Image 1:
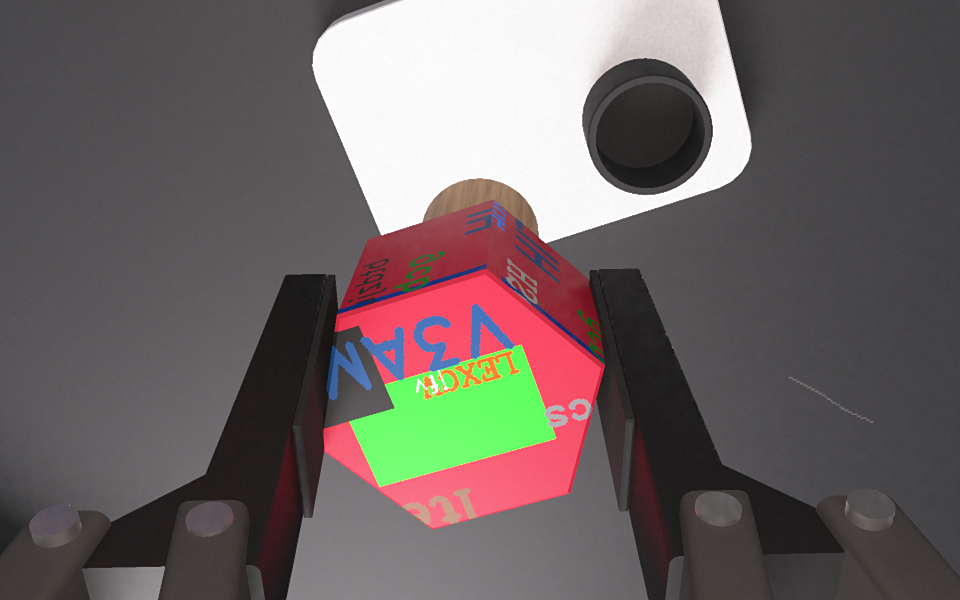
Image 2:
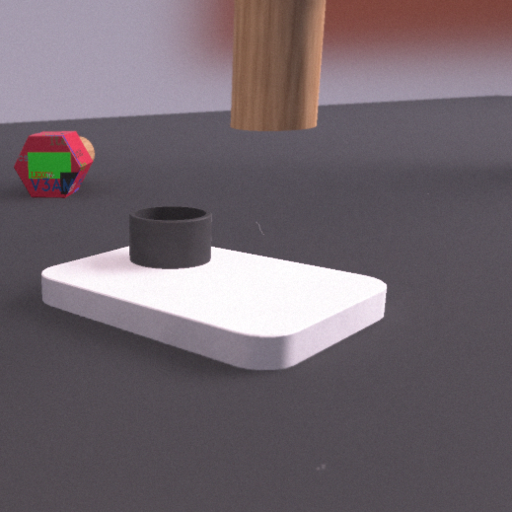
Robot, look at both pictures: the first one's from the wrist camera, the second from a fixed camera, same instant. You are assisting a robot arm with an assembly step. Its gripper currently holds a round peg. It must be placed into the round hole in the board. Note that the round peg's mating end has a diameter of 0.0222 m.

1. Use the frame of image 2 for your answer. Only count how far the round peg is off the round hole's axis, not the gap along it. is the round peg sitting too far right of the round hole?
yes

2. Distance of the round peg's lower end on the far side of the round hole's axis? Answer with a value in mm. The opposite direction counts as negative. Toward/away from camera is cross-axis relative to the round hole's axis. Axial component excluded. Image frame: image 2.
-23.2

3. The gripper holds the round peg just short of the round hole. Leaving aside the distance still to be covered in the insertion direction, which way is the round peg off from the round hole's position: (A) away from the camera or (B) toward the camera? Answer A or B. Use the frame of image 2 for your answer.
B

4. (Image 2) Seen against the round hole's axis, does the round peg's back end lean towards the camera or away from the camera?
towards
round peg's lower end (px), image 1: (479, 234)
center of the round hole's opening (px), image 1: (650, 136)
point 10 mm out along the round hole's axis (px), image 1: (657, 151)
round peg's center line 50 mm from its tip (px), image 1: (464, 357)
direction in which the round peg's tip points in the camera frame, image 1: [0.04, -0.41, 0.91]
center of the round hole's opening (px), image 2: (170, 213)
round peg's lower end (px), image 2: (272, 125)
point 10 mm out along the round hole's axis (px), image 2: (170, 181)
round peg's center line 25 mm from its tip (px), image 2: (277, 26)
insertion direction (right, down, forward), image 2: [0.03, 0.95, 0.30]
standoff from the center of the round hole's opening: 28.3 mm
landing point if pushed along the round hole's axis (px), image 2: (267, 229)
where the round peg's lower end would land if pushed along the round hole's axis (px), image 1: (481, 185)

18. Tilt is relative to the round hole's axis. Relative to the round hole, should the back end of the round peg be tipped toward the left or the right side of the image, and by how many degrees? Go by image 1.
Toward the right side, 1.6 degrees

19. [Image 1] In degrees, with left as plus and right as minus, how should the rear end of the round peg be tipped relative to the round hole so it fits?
-1.6°
